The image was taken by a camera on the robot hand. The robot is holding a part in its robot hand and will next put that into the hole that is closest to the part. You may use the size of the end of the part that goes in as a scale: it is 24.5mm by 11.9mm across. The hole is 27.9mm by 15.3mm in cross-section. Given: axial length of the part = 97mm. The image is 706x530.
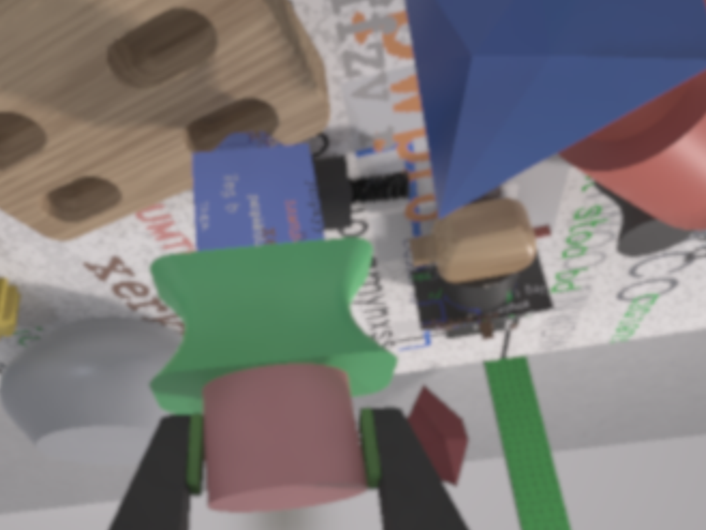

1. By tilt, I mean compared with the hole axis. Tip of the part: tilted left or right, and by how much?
Left by 3°
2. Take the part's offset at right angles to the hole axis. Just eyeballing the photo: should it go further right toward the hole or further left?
It should go further left.
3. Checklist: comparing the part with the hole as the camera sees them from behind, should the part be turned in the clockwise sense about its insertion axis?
No
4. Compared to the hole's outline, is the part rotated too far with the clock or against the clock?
with
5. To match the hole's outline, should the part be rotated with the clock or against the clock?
against
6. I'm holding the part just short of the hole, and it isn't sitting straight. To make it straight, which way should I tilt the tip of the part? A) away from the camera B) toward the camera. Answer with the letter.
B
